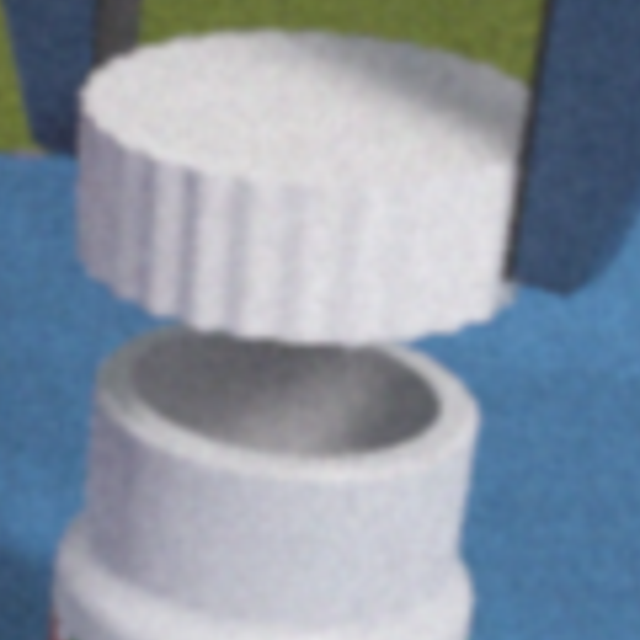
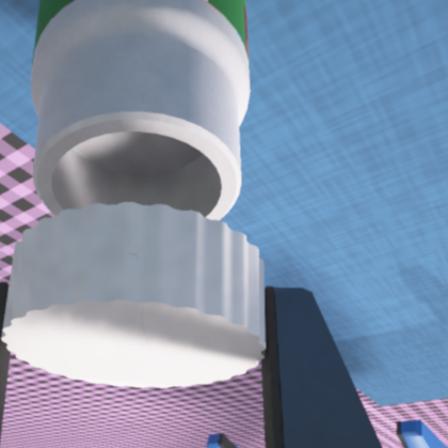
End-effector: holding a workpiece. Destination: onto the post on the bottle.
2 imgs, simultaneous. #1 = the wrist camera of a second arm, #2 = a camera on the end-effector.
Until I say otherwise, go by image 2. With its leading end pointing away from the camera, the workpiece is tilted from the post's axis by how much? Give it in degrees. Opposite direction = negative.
-2
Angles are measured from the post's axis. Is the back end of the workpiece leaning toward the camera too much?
No
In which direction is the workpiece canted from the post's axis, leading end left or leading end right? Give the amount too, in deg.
Right, 1°
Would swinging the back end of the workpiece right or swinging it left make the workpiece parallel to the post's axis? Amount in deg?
Right, 1°
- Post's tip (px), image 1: (285, 389)
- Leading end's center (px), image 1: (300, 250)
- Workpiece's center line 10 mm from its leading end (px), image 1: (310, 130)
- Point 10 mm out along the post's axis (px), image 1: (299, 275)
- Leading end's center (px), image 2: (138, 272)
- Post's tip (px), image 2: (136, 192)
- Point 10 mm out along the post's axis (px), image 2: (134, 250)
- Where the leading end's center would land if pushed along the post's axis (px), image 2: (140, 198)
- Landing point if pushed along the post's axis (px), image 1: (282, 396)
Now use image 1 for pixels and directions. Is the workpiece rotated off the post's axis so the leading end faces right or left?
Right
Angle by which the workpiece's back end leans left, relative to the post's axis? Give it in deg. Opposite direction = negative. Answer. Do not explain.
2
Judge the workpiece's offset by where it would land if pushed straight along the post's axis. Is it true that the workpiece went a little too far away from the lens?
No
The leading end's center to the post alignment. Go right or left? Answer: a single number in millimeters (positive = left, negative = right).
0
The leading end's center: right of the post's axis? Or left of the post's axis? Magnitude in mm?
0 mm
